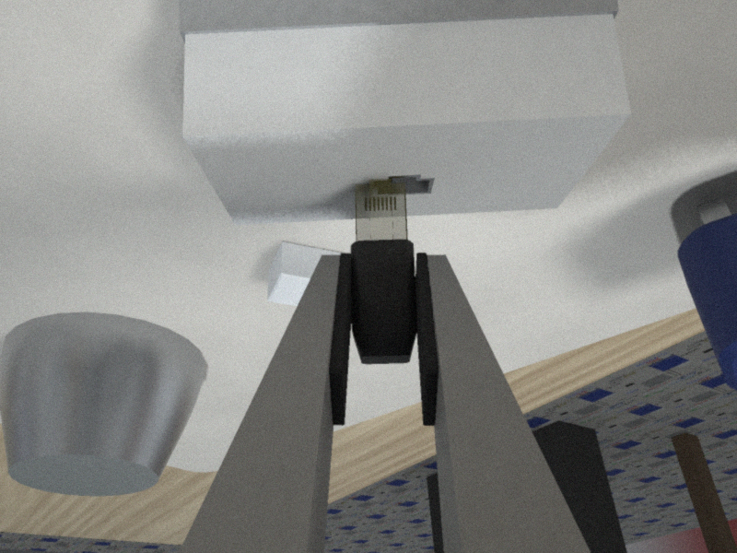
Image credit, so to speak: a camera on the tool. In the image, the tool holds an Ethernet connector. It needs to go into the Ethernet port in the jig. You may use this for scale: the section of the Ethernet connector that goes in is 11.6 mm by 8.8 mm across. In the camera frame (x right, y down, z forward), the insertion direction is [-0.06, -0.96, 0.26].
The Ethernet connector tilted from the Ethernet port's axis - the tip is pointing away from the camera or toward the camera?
Away
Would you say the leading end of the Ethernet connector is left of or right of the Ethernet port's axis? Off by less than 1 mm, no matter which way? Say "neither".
Left
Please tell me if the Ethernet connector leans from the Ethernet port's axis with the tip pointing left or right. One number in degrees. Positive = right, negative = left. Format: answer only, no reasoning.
2
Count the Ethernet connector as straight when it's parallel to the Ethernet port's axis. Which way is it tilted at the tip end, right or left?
right
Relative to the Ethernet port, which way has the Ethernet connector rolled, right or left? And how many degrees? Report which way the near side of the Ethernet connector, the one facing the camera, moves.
Left, 1°
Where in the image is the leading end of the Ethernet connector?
[380, 189]
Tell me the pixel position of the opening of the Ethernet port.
[403, 187]
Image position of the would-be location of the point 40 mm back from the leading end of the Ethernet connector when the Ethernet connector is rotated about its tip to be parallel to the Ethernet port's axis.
[391, 358]
